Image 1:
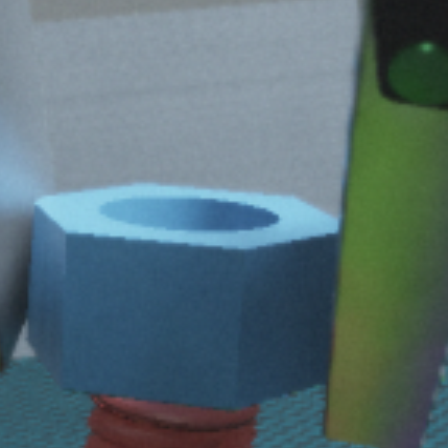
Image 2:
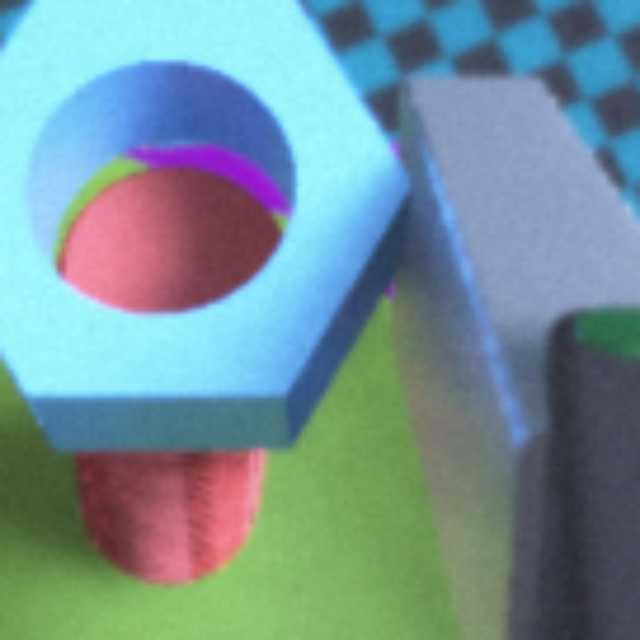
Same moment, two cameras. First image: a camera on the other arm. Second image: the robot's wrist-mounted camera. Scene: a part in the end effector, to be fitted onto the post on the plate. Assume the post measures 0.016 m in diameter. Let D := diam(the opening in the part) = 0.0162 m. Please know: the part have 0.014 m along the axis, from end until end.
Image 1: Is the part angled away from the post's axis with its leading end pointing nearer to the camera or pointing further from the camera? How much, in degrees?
0°
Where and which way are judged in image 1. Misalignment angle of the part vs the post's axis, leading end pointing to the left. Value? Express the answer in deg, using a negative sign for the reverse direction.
-5
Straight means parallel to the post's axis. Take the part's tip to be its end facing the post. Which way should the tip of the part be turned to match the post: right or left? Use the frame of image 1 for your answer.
Left
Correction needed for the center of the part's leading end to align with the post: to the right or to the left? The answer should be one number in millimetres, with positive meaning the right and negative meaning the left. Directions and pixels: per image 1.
0
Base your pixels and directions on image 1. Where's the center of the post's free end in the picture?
(176, 390)
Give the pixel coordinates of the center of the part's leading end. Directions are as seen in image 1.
(181, 361)
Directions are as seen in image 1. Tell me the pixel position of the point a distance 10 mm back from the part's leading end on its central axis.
(187, 253)
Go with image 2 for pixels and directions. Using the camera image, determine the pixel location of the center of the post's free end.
(175, 271)
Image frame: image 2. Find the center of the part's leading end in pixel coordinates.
(176, 257)
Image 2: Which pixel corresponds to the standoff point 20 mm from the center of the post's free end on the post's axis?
(179, 157)
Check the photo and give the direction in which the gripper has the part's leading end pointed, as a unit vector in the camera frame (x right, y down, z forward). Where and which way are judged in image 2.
[0.09, 0.35, 0.93]
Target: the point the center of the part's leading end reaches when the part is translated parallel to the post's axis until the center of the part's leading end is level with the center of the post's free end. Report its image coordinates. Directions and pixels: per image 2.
(175, 271)
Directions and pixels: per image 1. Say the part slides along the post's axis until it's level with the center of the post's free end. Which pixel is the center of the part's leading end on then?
(177, 391)
